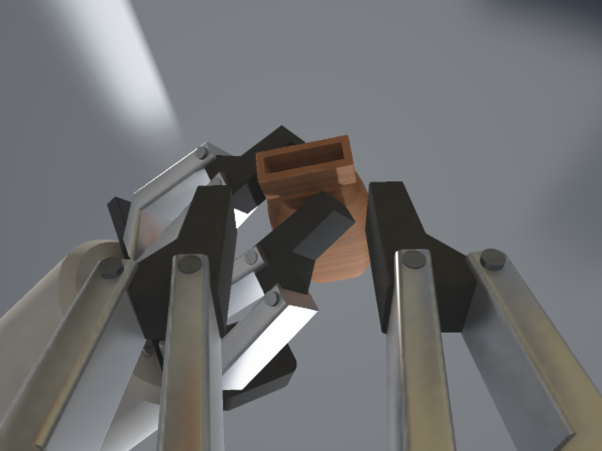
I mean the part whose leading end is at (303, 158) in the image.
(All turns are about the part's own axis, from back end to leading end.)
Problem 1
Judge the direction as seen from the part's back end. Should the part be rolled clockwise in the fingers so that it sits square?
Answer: Yes
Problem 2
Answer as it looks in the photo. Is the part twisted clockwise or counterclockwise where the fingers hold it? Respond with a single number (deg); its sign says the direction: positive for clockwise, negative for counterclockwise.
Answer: +19
